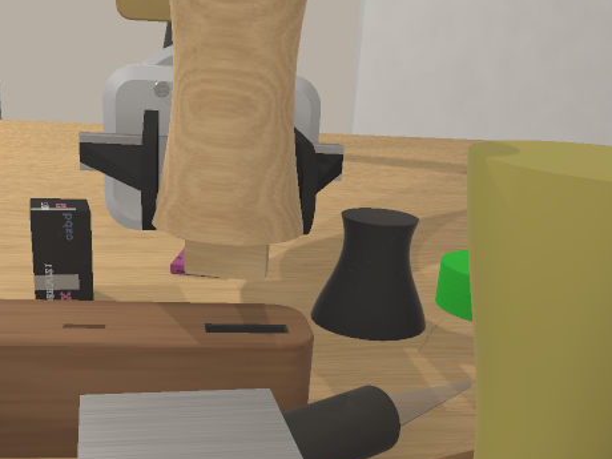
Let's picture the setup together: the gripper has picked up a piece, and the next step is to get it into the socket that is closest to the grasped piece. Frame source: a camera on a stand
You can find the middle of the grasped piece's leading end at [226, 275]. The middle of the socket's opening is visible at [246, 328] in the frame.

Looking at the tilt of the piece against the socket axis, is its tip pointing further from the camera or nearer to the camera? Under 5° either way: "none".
none

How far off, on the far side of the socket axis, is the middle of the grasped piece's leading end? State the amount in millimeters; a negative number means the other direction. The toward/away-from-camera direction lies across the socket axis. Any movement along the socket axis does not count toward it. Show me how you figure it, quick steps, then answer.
Tip at [226, 275], socket at [246, 328]
Gap along the axis ≈ 16.1 mm
Pushed straight in, it lands at [223, 333]
Its miss has a component of 5.9 px nearer to the camera
Scale that way ≈ 1.34 px/mm
Offset = 5.9 / 1.34 = 4.4 mm
So: -4.4

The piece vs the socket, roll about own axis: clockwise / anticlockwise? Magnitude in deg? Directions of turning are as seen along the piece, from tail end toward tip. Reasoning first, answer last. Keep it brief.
Across its tip, its midline runs from [188, 270] to [263, 279]
Matched to the socket, that would run from [187, 274] to [264, 275]
So it's rolled about 15° clockwise
So: 15° clockwise

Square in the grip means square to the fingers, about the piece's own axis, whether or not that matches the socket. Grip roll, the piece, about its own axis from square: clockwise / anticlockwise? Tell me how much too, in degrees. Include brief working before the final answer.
Across its tip, its midline runs from [188, 270] to [263, 279]
Square in the fingers, that would run from [187, 274] to [264, 275]
So it's rolled about 15° clockwise
So: 15° clockwise

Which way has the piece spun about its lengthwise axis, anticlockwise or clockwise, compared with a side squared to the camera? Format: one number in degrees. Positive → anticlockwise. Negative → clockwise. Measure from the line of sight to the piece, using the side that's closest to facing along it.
-10

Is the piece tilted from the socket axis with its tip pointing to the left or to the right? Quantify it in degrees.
0°

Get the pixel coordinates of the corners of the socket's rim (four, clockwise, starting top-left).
[206, 324], [284, 325], [287, 332], [207, 331]

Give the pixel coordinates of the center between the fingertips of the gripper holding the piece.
[230, 193]

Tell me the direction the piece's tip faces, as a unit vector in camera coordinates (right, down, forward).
[-0.07, 0.90, 0.42]

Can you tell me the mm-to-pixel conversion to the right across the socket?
3.7

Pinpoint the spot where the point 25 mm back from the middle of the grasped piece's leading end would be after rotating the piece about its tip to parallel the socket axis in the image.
[229, 177]

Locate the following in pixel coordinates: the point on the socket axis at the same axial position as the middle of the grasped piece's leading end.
[249, 271]
